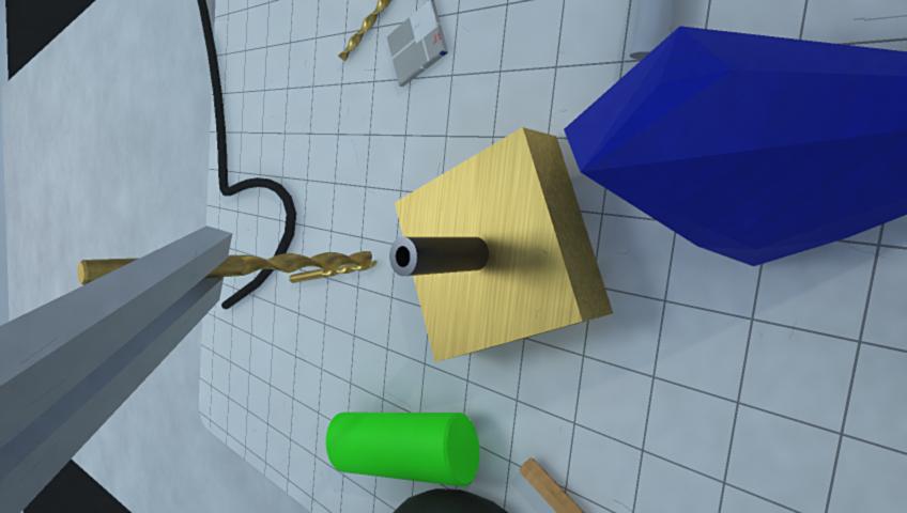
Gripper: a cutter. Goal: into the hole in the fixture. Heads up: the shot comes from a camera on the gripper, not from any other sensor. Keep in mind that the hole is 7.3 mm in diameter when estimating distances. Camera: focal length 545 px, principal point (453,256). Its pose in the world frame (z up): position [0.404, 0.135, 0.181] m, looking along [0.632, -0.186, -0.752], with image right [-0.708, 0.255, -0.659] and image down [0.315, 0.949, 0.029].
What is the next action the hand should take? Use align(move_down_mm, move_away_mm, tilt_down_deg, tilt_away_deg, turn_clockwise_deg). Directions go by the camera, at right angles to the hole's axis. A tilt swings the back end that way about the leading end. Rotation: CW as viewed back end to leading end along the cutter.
align(-0.5, 0.6, 0, 0, 0)
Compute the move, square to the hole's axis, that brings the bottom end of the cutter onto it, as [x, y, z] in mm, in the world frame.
[0.4, -0.6, 0.0]
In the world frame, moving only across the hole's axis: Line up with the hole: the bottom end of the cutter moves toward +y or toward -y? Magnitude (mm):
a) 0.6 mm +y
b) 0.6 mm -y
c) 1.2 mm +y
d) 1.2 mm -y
b
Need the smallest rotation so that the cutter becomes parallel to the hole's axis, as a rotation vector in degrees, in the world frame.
[0, 0, 0]
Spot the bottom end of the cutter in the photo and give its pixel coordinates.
(369,259)
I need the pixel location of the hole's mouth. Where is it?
(402,256)
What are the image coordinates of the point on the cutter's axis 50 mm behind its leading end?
(210,266)
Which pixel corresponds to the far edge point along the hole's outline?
(395,256)
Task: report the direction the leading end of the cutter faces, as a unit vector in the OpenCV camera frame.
[0.66, -0.03, 0.75]
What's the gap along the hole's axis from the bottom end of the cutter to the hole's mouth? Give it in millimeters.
15.0 mm
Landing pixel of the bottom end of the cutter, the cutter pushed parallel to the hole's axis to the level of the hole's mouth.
(404,257)
